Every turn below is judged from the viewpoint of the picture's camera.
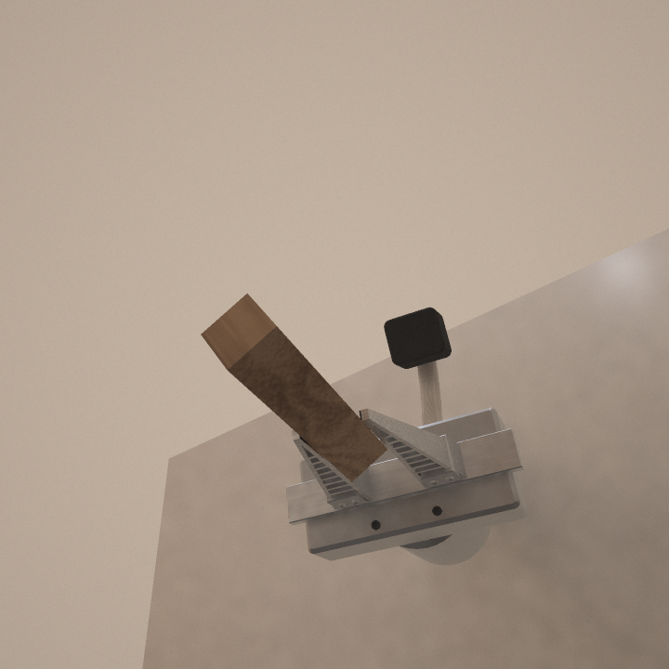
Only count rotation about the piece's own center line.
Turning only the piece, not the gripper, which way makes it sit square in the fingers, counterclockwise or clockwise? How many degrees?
31° clockwise
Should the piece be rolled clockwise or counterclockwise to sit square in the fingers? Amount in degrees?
31° clockwise
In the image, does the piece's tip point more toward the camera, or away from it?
toward
